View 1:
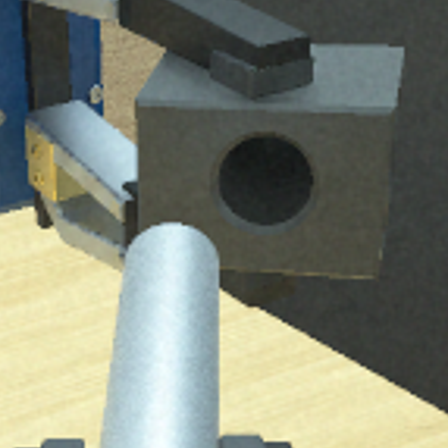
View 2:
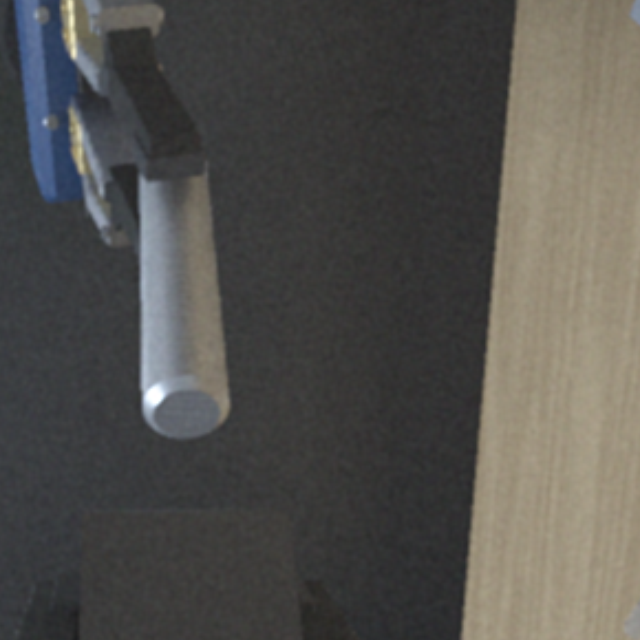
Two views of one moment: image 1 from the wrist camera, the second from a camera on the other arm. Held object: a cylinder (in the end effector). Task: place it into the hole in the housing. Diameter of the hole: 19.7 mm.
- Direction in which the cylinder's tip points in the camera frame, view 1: [0.10, -0.59, 0.80]
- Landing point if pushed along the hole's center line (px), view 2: (192, 541)
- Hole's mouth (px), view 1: (264, 184)
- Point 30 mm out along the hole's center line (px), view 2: (165, 451)
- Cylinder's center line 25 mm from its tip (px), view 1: (167, 327)
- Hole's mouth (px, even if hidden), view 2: (168, 571)
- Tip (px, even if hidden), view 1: (171, 263)
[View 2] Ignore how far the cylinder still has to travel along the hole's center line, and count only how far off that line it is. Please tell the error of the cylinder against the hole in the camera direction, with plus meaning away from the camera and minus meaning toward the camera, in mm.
-13.1 mm
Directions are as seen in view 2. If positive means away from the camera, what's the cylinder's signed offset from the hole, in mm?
-13.1 mm
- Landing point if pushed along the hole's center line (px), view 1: (199, 199)
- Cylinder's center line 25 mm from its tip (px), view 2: (182, 336)
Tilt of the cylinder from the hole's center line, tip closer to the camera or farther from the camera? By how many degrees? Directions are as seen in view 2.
9° closer
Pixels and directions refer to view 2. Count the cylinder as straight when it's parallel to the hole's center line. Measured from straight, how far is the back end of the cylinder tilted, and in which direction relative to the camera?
9°, away from the camera
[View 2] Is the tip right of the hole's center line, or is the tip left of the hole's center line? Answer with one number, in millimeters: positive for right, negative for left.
4.9
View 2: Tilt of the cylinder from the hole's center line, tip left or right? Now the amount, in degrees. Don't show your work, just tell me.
0°
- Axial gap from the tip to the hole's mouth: 30.4 mm
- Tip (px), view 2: (186, 414)
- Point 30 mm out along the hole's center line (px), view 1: (242, 247)
